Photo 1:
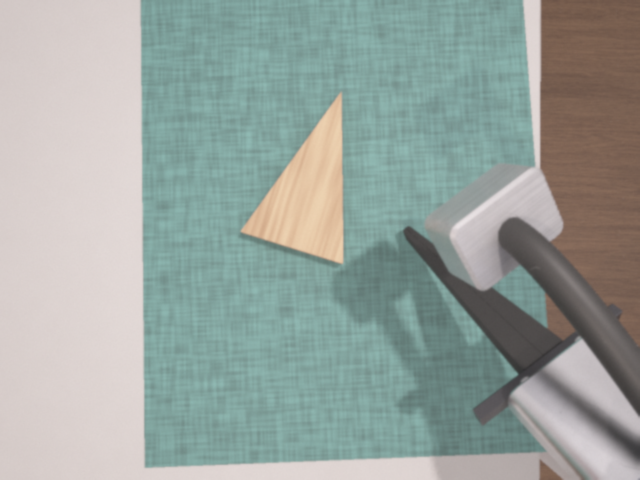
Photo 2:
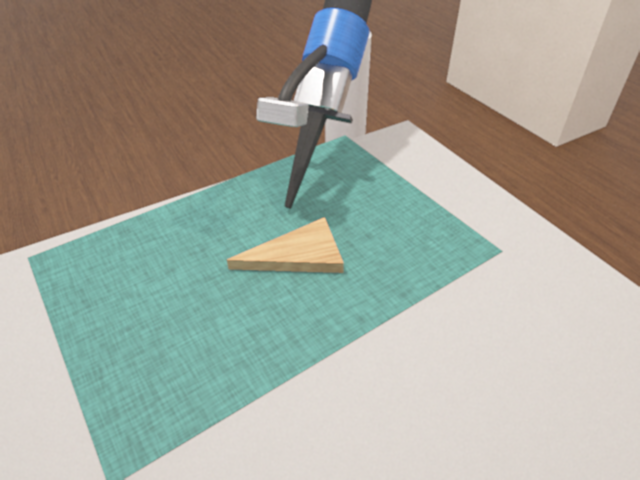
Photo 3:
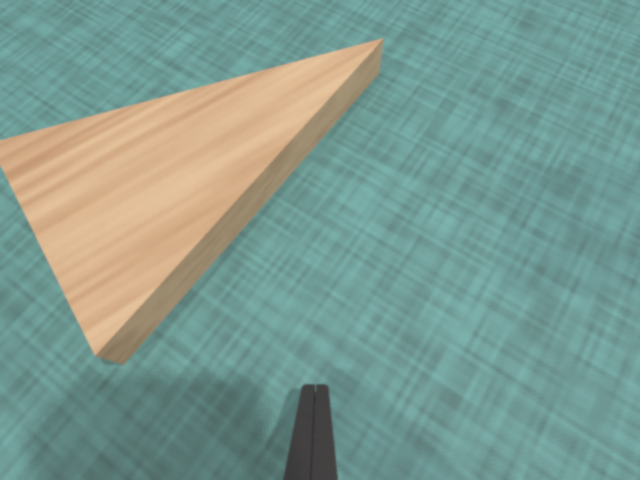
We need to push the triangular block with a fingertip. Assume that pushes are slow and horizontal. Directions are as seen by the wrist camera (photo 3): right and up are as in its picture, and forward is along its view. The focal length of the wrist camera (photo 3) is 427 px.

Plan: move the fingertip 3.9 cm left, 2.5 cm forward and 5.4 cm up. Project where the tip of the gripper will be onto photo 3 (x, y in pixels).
[187, 186]

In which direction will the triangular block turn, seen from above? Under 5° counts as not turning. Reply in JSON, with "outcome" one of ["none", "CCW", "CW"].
{"outcome": "none"}
